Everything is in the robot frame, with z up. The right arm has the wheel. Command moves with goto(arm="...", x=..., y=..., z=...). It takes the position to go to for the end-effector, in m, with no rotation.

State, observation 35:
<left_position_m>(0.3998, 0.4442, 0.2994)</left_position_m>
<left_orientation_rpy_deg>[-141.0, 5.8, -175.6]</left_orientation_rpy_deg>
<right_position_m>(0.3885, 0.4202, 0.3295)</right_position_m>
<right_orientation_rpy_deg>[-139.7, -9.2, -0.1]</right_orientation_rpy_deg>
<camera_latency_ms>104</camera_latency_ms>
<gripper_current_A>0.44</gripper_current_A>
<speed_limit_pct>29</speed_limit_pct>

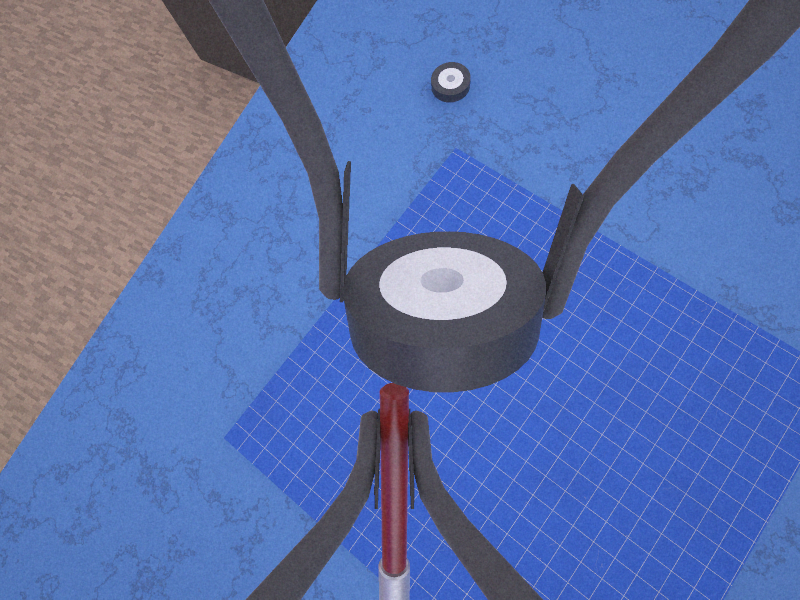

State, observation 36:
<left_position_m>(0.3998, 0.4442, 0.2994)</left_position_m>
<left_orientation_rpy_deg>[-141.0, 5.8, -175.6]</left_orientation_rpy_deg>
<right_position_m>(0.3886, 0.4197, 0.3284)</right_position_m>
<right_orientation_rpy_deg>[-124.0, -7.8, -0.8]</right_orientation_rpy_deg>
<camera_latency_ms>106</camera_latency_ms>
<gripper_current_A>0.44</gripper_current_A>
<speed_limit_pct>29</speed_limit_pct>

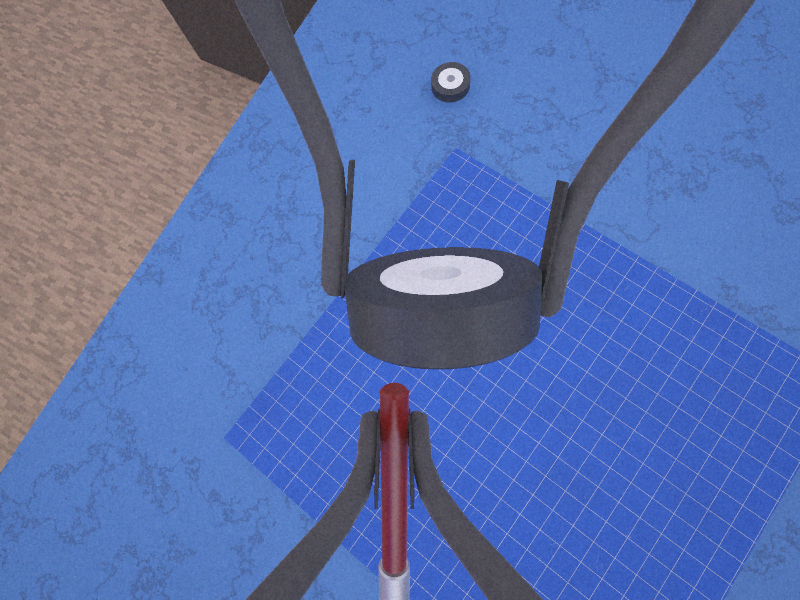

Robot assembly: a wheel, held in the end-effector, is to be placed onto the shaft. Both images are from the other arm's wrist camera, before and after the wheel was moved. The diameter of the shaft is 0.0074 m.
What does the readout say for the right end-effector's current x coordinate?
0.3886
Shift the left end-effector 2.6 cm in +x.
goto(arm="left", x=0.4258, y=0.4442, z=0.2994)
